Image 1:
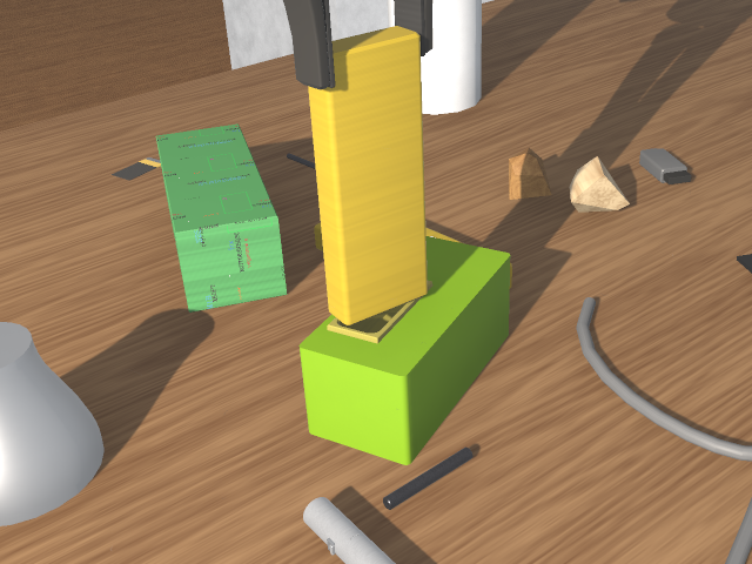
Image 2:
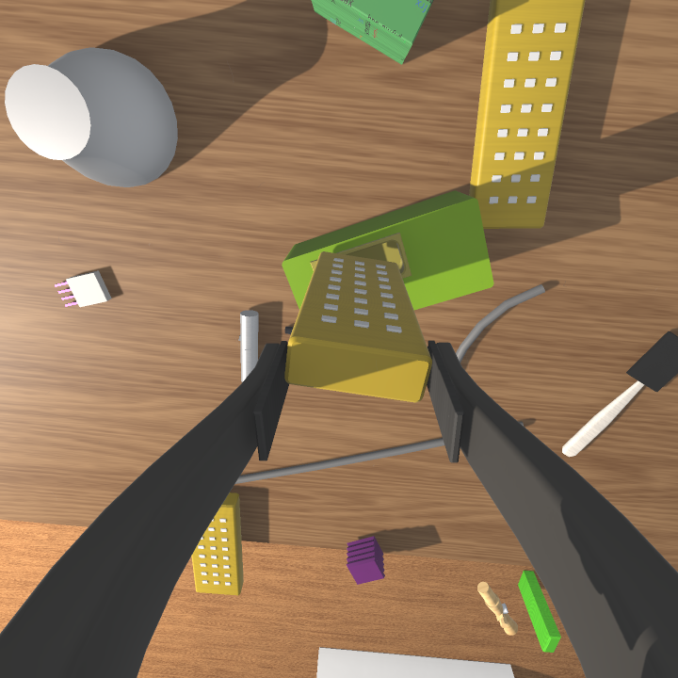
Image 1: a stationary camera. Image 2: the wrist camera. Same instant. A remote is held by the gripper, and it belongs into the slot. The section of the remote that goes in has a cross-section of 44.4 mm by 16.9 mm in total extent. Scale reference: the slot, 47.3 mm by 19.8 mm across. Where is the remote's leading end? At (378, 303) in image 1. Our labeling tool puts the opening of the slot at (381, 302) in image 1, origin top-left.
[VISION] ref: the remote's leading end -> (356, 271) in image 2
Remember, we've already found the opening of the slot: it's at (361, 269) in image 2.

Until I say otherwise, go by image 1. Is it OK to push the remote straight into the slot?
No. Twist the remote 27 degrees counterclockwise, as seen from its back end. Shift the remote 1.2 mm right and 2.2 mm away from the camera. Then guide it straight in.

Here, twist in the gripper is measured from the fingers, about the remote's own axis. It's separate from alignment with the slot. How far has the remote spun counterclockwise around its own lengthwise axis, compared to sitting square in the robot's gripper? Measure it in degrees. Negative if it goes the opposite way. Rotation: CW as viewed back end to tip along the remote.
-10
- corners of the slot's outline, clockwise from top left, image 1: (335, 323), (387, 273), (424, 282), (375, 333)
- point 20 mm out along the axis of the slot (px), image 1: (379, 263)
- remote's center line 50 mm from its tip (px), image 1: (372, 202)
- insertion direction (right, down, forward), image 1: [0.05, 0.86, 0.50]
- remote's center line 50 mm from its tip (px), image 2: (357, 299)
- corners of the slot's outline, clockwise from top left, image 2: (316, 265), (396, 239), (406, 272), (327, 297)
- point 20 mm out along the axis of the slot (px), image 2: (361, 279)
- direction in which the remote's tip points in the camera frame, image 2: [0.04, -0.41, 0.91]
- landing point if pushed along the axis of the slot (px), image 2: (356, 270)
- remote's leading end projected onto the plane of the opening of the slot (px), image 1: (379, 304)
